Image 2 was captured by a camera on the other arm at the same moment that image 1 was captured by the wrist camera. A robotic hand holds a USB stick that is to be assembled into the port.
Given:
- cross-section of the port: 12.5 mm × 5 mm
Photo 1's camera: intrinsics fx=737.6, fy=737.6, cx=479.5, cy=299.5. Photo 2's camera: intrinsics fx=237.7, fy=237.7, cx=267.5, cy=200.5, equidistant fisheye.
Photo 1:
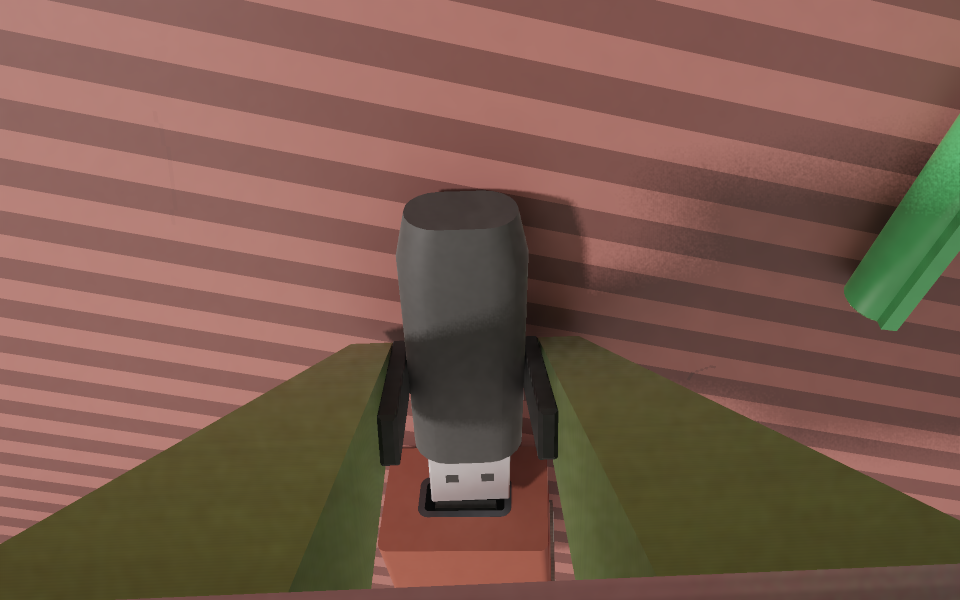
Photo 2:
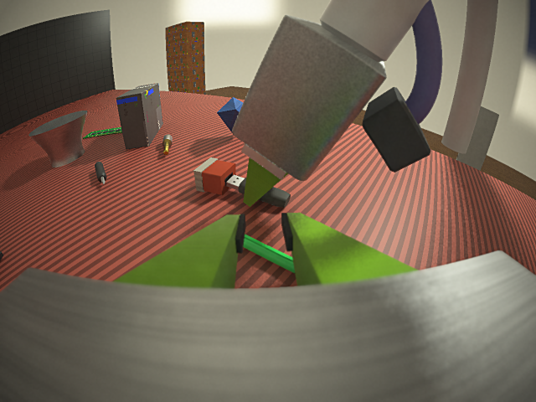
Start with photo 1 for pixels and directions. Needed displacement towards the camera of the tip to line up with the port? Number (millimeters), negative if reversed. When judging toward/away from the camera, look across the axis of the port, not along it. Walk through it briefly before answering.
Photo 1: tip at (470, 488), port at (465, 496)
Photo 2: tip at (230, 180), port at (228, 179)
Let g be the gap along the axis, d the offset away from photo 1's camera, and s the offset to the right in photo 1
s ≈ 1.0 mm
In photo 1 it looks 1.0 mm out along the axis: 0.52 g + 0.85 d - 0.01 s = 1.0
In photo 2 it looks 1.2 mm out along the axis: 0.9 g + 0.31 d - 0.29 s = 1.2
Solving: g = 1.6 mm, d = 0.2 mm
Final answer: 0.2

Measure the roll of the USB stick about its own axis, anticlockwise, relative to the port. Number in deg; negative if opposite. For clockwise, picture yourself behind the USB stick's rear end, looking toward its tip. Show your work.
Across its tip, its midline runs from (431, 490) to (508, 487)
Matched to the port, that would run from (432, 487) to (508, 490)
So it's rolled about 5° anticlockwise
Final answer: 5

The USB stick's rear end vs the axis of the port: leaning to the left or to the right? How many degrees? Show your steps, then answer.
Tip at (470, 488)
50 mm back along its center line: (461, 220)
If it were straight, that would be at (422, 244)
The difference has a component of 43.2 px to the right
At about 8.99 px/mm, that's 43.2 / 8.99 = 4.8 mm
Its rear end leans asin(4.8 / 50) = 6° that way, so its tip points to the left
Final answer: 6° right
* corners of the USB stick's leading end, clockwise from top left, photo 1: (432, 478), (507, 475), (509, 499), (431, 502)
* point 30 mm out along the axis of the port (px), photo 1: (439, 374)
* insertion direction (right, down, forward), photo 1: [0.10, 0.71, 0.70]
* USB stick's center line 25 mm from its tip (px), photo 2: (256, 189)
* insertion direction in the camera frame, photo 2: [-0.94, -0.23, 0.26]
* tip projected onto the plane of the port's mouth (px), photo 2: (228, 179)
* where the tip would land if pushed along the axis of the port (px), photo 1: (471, 494)

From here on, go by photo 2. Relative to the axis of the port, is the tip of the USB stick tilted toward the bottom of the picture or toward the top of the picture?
up

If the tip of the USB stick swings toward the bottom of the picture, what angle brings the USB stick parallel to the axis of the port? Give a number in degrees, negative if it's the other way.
7

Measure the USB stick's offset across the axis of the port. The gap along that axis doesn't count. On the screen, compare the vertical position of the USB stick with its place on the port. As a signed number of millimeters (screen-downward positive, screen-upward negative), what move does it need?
-0.8 mm
